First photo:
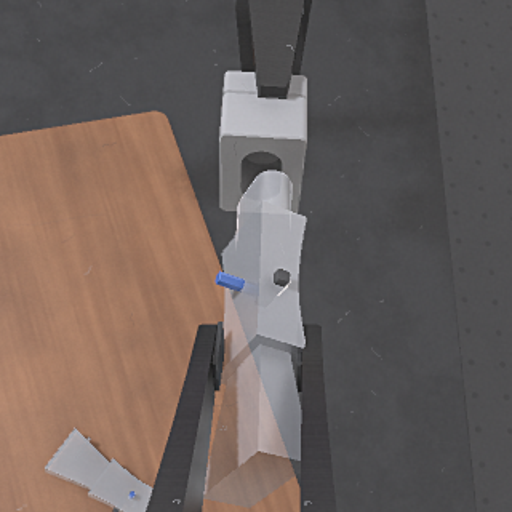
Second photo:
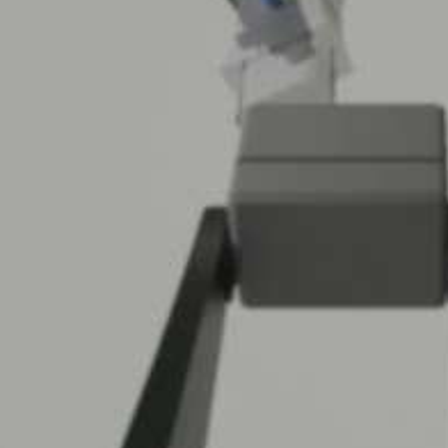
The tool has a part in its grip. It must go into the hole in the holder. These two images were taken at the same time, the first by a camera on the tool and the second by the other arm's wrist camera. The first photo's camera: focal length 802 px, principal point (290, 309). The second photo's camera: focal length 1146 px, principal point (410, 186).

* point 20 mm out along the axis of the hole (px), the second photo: (352, 93)
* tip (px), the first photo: (264, 193)

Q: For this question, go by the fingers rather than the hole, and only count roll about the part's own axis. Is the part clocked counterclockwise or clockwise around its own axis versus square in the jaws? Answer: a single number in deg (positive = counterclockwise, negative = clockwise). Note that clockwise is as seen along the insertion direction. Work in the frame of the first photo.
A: -30
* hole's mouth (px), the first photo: (261, 177)

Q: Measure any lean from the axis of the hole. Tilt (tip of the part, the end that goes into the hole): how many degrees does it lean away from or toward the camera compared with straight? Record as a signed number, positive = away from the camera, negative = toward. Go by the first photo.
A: 3°

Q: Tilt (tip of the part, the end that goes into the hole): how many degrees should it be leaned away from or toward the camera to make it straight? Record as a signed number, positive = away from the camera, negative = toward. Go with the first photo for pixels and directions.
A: -3°
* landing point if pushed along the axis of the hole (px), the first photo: (266, 147)
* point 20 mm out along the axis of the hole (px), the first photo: (258, 236)
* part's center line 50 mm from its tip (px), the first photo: (258, 367)
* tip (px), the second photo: (284, 113)

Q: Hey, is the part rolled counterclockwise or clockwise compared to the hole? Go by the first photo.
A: clockwise

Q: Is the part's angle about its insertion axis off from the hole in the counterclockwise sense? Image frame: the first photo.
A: No.

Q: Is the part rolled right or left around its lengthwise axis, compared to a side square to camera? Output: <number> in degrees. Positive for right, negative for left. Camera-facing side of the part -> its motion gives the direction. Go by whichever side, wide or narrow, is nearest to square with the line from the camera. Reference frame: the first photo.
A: 26

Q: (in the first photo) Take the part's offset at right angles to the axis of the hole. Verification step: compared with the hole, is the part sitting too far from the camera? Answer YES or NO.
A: NO

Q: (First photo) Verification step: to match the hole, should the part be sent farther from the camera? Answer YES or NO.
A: YES
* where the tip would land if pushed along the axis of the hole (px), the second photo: (276, 165)
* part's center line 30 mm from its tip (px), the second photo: (289, 27)
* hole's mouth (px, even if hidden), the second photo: (347, 160)
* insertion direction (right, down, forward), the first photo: [0.01, -0.85, 0.52]

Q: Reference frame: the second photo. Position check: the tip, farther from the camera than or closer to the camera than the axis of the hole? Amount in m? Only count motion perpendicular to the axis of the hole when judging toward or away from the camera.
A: farther, 0.0025 m

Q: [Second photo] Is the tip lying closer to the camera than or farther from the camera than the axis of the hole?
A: farther
